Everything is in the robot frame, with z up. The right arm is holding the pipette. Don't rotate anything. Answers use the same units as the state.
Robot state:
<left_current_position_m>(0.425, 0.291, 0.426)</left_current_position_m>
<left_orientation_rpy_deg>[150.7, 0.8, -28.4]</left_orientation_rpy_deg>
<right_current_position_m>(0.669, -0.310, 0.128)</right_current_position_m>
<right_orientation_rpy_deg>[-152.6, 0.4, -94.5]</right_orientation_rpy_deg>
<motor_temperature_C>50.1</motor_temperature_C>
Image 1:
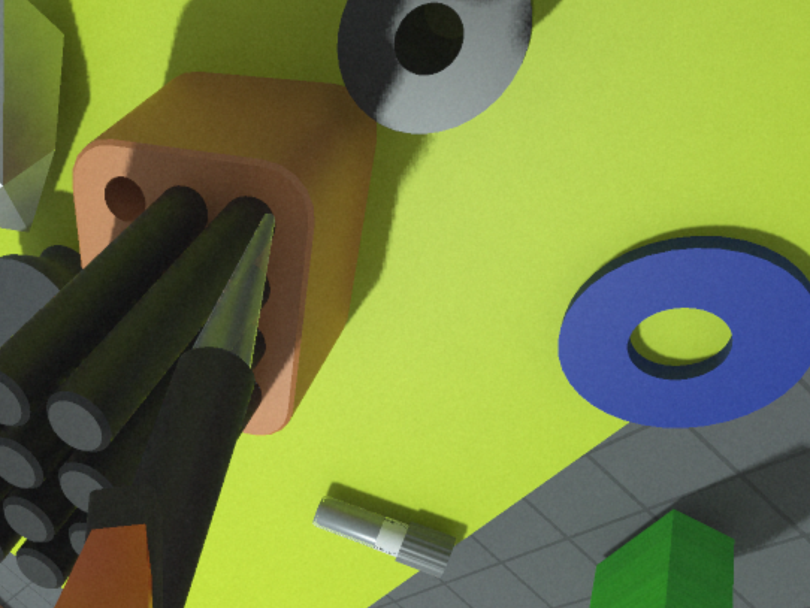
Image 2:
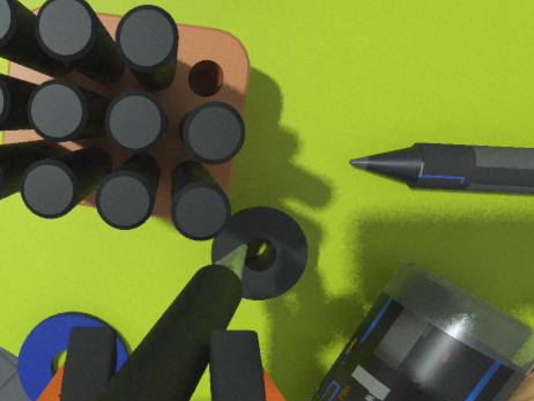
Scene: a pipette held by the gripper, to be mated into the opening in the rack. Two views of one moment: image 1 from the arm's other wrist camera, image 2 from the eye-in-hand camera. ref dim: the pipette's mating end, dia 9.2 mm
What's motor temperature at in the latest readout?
50.1 C

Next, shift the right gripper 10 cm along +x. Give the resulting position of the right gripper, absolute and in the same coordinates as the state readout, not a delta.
(0.769, -0.310, 0.128)
